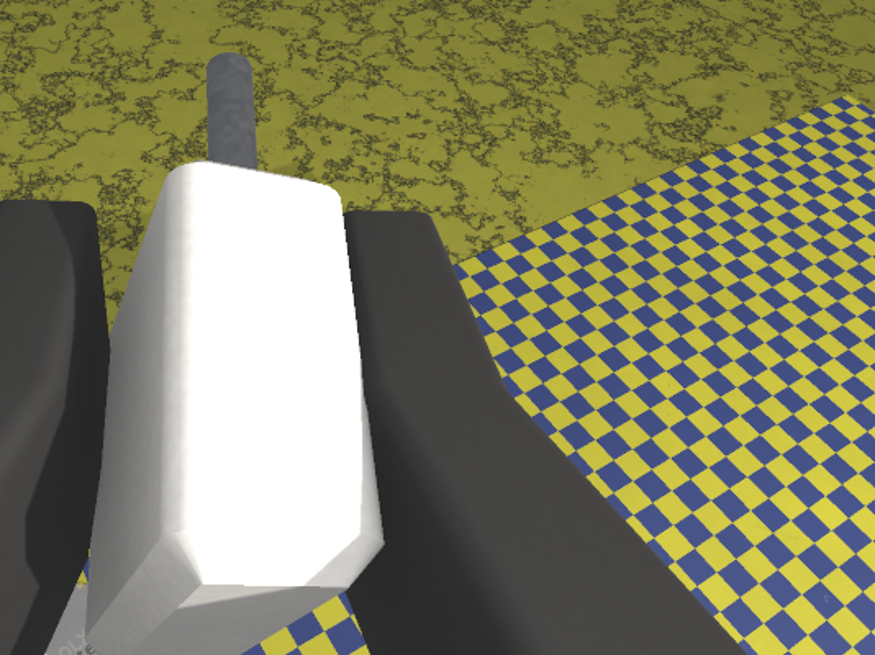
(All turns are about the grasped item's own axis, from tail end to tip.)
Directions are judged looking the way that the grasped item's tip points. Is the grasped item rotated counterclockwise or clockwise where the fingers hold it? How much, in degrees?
clockwise, 15 degrees
